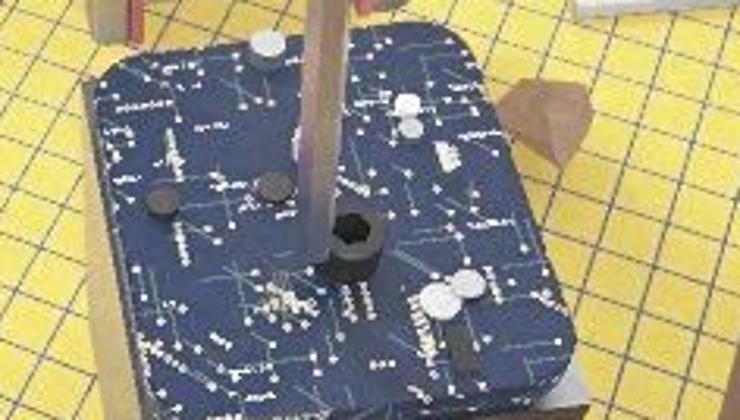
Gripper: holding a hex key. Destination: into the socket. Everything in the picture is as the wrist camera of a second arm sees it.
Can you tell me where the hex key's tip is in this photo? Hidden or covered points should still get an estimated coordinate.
(312,250)
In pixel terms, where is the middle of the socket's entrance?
(351,228)
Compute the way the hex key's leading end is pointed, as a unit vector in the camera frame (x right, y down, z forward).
[0.11, 0.53, 0.84]
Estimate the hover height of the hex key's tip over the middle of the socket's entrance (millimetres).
0.4 mm
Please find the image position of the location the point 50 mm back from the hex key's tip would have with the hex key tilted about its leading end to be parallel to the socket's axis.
(347,73)
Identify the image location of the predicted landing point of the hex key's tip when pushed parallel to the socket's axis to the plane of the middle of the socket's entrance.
(312,251)
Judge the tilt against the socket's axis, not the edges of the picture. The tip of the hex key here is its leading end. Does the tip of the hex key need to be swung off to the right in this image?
No.
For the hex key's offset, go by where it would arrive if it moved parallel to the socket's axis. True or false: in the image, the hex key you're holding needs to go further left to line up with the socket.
False
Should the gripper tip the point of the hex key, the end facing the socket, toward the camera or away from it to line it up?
Toward the camera
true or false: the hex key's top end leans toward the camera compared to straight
true
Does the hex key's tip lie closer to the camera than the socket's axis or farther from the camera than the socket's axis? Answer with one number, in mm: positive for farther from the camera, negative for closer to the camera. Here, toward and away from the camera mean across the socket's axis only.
-6.9
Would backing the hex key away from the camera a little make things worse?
No
